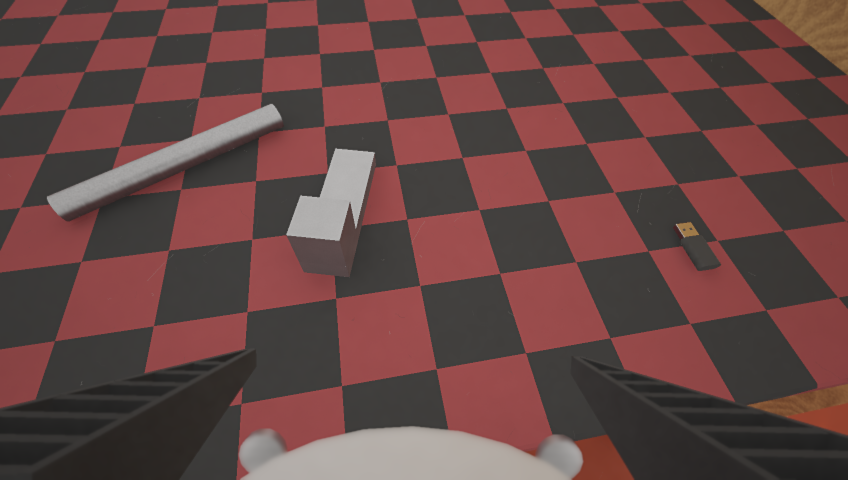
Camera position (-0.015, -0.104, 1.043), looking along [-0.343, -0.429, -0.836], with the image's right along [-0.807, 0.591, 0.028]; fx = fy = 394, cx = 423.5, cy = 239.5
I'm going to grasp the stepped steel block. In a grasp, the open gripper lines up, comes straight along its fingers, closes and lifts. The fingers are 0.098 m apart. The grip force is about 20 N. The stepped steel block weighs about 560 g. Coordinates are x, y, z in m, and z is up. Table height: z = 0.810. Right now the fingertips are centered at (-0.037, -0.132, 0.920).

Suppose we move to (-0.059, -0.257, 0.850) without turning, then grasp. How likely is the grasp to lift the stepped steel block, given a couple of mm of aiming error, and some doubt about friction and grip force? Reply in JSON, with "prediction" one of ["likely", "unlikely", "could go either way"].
{"prediction": "likely"}
